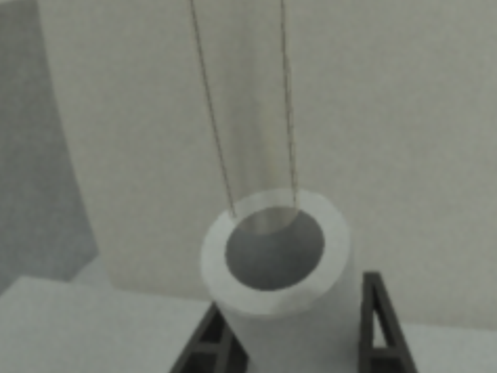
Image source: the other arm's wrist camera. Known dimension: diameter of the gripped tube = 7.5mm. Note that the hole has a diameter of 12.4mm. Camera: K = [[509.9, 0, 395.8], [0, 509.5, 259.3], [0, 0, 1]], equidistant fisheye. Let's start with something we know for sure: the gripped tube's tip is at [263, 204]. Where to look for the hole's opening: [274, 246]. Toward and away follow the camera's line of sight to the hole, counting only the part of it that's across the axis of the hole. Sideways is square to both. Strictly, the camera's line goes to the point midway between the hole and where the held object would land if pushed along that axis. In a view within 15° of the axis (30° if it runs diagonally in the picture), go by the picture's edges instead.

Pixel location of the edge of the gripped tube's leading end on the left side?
[228, 214]
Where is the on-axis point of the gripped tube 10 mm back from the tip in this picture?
[252, 131]
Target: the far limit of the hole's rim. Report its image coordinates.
[262, 209]
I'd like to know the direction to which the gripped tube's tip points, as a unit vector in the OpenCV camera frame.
[-0.10, 0.55, 0.83]
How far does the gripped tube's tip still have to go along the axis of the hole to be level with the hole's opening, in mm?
10.2 mm
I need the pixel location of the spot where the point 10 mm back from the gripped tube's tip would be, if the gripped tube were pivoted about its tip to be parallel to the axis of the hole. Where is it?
[242, 132]
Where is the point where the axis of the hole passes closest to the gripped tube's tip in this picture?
[256, 190]
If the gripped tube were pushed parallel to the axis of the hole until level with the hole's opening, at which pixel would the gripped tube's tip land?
[281, 259]
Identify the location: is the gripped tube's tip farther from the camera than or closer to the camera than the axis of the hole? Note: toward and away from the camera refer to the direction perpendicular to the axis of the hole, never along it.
closer
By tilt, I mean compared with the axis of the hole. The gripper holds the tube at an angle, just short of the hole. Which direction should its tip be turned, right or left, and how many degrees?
Right, 5 degrees
